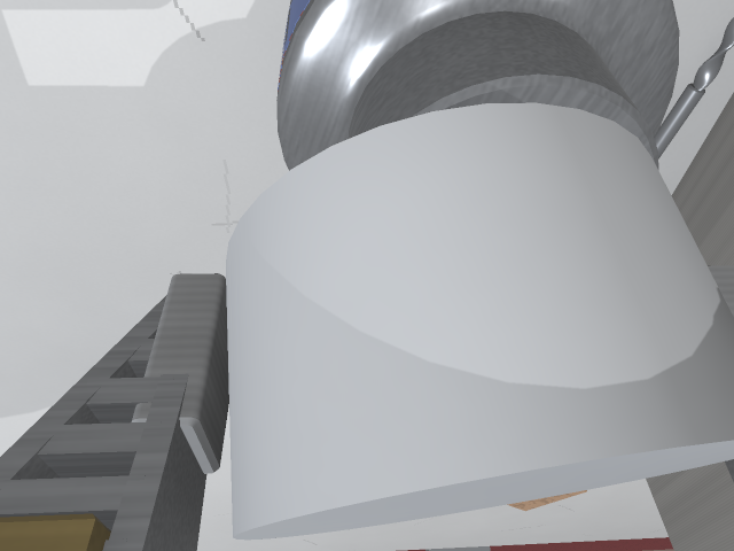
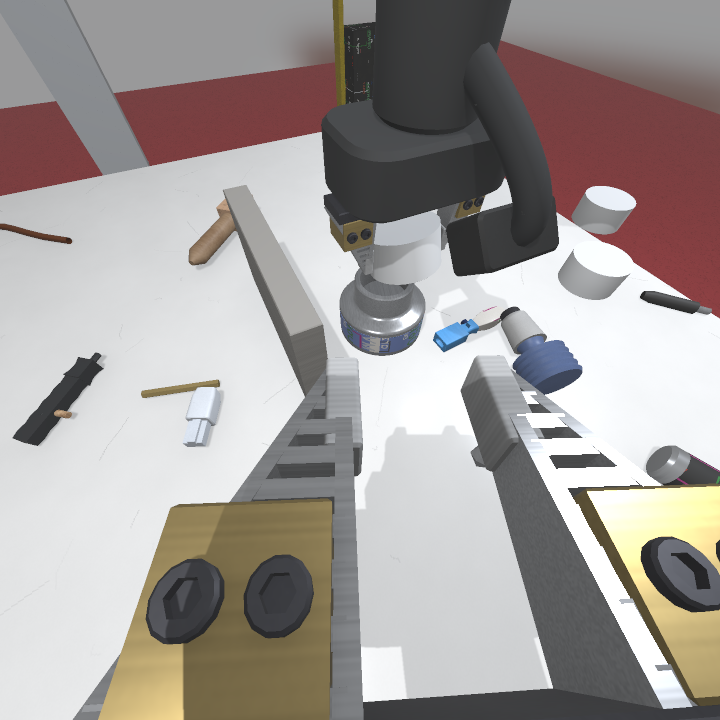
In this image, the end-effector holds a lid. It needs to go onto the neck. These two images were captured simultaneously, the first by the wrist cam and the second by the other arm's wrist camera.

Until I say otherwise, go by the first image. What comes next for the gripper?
Tilt the lid's tail end 15 degrees nearer to the camera, pivoting on its leading end. Shift the lid 8.9 mm to the right and 9.0 mm further from the camera. Then slide it straight on.
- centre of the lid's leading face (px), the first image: (436, 256)
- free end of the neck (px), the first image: (500, 220)
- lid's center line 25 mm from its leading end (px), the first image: (491, 481)
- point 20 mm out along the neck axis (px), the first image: (538, 337)
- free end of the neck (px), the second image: (384, 278)
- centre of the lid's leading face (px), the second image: (404, 264)
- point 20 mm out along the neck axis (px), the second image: (386, 254)
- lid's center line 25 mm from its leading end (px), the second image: (400, 228)
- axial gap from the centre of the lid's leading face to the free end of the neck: 11.9 mm
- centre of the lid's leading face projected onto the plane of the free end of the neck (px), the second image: (402, 278)
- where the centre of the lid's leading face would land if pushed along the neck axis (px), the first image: (424, 191)
